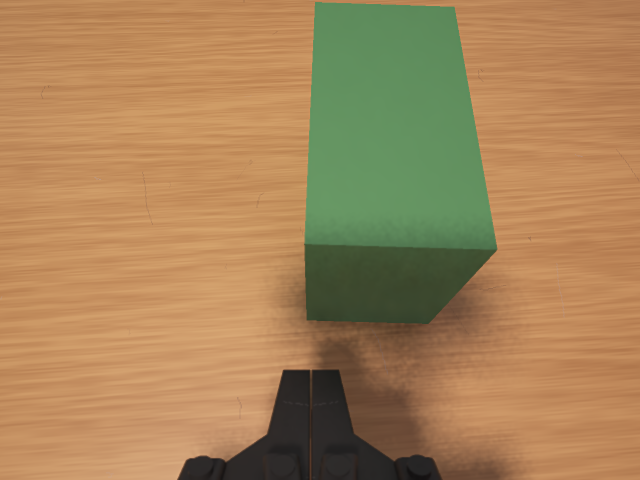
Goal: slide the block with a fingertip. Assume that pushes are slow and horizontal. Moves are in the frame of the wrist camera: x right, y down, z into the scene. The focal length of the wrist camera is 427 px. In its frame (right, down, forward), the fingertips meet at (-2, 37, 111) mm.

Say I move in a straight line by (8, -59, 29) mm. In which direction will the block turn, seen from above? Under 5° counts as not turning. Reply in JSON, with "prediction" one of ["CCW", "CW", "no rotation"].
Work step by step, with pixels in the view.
The push goes from (311, 384) to (338, 175).
In the view, it goes mostly up.
The center of mass is at (375, 174). Projected to the push's height, it's at (383, 138).
The push's line passes left of the center of mass.
Pushing up, left of the center of mass, turns it clockwise.
Answer: {"prediction": "CW"}

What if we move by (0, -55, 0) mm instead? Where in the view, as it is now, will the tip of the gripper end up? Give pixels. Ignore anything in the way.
(311, 173)
